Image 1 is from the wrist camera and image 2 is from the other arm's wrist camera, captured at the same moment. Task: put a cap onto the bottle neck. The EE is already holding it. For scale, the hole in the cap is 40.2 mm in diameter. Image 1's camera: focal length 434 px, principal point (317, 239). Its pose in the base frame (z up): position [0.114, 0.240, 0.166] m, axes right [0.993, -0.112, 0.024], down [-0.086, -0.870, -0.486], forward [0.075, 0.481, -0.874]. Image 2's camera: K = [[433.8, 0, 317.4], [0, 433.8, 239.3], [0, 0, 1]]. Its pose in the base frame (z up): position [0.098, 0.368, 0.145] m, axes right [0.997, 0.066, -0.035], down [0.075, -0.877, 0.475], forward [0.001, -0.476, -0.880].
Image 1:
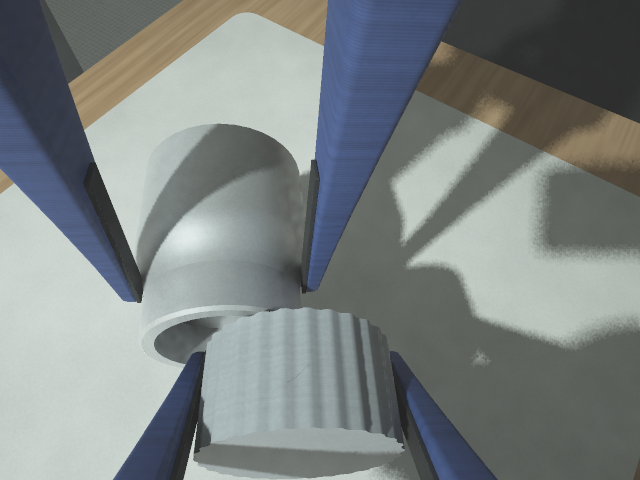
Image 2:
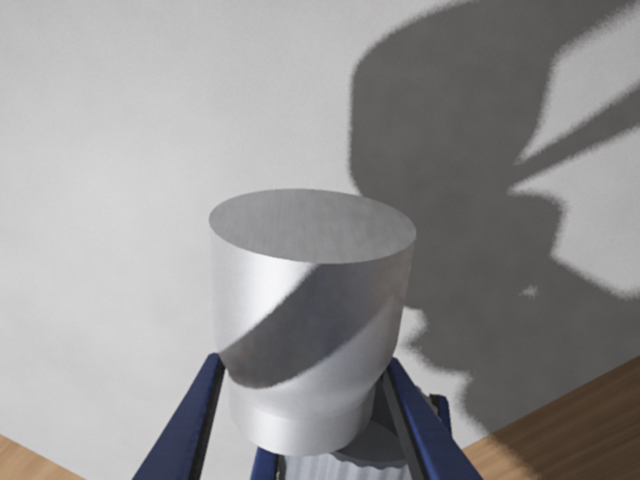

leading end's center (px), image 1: (298, 352)
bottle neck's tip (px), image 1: (224, 344)
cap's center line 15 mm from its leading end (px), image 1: (299, 415)
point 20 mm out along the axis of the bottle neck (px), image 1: (223, 431)
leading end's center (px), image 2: (362, 405)
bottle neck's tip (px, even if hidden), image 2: (300, 397)
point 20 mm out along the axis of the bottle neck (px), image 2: (297, 450)
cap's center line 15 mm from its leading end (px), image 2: (354, 446)
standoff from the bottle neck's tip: 3.3 mm
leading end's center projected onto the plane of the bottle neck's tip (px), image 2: (364, 396)
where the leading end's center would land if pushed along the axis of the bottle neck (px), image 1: (297, 340)
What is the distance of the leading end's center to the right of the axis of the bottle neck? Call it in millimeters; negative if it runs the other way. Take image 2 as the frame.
17.6
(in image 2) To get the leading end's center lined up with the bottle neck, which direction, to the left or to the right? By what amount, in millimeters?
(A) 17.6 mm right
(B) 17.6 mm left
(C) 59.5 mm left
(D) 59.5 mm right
B
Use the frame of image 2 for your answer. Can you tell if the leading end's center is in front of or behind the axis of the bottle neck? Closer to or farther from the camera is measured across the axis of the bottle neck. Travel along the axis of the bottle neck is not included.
behind
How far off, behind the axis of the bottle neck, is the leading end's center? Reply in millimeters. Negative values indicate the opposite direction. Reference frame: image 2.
3.8
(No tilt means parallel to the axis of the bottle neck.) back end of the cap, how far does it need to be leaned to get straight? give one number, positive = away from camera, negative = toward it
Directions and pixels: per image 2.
+4.8°
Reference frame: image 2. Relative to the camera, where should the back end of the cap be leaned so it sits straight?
Away from the camera
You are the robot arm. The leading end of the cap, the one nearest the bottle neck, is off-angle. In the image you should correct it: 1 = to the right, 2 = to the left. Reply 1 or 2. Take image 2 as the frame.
2
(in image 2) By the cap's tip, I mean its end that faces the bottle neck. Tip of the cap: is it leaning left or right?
Right.
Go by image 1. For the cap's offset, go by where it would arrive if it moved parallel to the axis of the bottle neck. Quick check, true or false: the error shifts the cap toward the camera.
False
